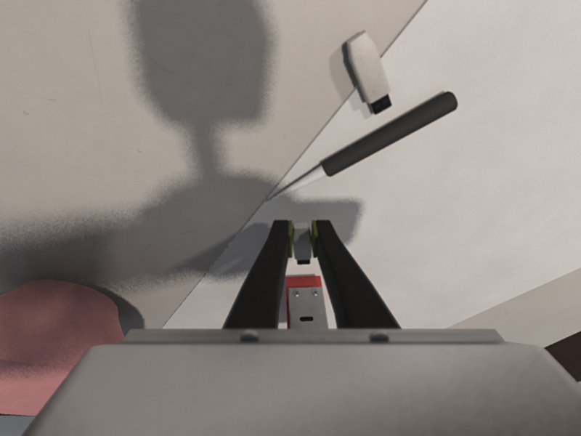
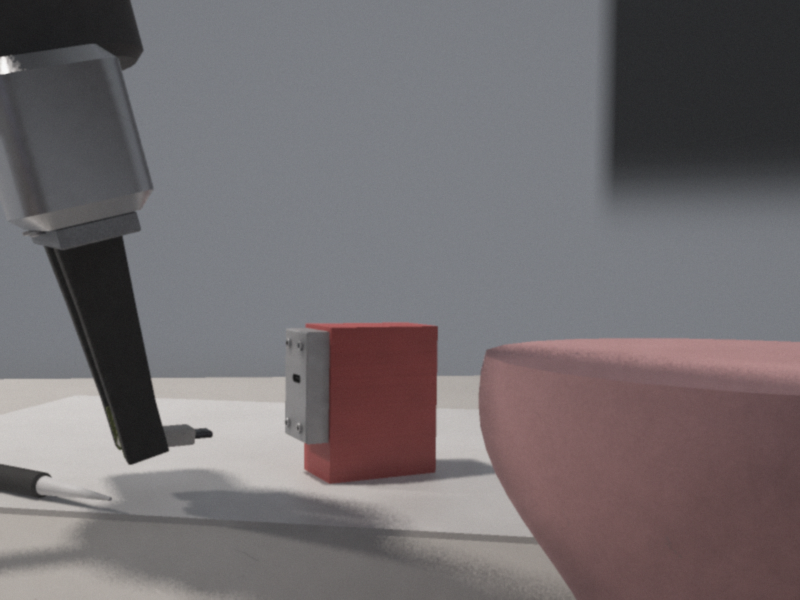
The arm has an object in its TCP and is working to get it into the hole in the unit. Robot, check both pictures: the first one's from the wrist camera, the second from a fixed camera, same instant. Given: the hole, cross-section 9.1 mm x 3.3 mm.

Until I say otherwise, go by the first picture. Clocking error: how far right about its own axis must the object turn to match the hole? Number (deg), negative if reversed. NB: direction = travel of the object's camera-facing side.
3

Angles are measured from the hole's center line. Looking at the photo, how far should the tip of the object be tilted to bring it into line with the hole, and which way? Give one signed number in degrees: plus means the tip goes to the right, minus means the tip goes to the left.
-5°

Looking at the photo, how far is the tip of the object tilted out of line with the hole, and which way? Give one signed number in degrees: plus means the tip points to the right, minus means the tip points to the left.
5°

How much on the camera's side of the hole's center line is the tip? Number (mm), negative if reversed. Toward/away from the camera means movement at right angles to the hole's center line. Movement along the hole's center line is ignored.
-18

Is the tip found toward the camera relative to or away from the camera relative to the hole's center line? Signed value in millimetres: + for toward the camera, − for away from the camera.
-18
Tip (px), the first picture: [303, 263]
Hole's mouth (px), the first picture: [306, 318]
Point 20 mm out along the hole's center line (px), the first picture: [307, 302]
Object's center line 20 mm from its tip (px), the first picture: [301, 241]
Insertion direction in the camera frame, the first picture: [0.00, 0.74, 0.68]
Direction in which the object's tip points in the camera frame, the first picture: [0.08, 0.73, 0.68]
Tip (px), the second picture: [209, 432]
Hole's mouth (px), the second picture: [296, 378]
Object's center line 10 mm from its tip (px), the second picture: [182, 434]
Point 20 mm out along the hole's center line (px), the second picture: [246, 380]
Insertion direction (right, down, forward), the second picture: [0.89, 0.00, 0.46]
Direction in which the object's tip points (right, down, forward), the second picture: [0.85, 0.00, 0.53]
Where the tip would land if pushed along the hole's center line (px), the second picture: [297, 426]
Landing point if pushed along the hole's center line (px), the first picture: [302, 293]

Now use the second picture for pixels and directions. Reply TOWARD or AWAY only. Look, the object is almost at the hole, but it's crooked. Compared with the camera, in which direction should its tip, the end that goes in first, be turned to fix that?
TOWARD

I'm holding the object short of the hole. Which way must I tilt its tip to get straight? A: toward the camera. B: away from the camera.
A
